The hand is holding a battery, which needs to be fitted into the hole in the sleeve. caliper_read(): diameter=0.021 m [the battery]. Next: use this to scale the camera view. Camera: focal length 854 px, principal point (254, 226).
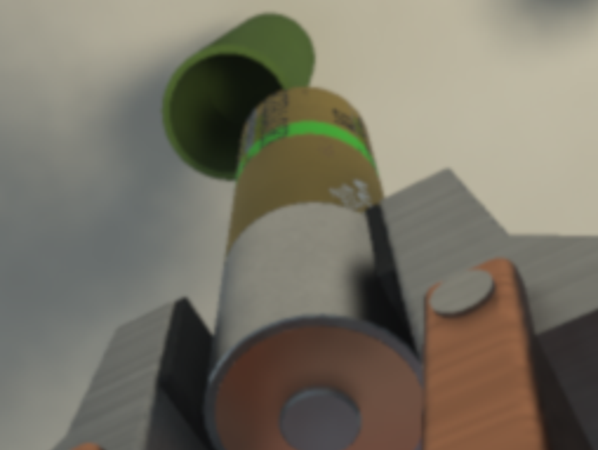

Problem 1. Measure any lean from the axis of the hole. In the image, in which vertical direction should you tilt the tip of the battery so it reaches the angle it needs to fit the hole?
Down

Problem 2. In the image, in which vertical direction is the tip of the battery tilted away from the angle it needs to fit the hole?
Up

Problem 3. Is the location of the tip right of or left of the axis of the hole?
Right

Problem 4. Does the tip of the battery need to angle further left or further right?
Further right

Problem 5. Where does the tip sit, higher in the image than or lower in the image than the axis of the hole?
Lower

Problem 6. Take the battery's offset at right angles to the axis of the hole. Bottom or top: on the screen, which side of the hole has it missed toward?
bottom

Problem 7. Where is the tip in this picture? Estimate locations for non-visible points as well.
(305, 148)

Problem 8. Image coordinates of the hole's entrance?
(229, 114)

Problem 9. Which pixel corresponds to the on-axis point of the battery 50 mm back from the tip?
(313, 303)

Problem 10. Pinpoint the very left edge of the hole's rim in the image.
(169, 113)

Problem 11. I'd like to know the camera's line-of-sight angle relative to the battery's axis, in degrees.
20.1°

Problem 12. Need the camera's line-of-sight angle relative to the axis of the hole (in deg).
12.8°

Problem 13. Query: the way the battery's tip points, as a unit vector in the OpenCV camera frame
[0.04, -0.43, 0.90]

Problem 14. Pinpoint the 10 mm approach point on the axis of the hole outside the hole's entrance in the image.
(221, 125)

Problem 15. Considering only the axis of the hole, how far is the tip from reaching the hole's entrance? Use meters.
Hard to tell when looking along the axis: about 0.0030 to 0.0190 m. A side view would settle it.

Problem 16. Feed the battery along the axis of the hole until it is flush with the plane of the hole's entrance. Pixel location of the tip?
(308, 133)

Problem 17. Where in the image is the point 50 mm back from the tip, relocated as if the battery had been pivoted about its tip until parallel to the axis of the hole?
(282, 248)
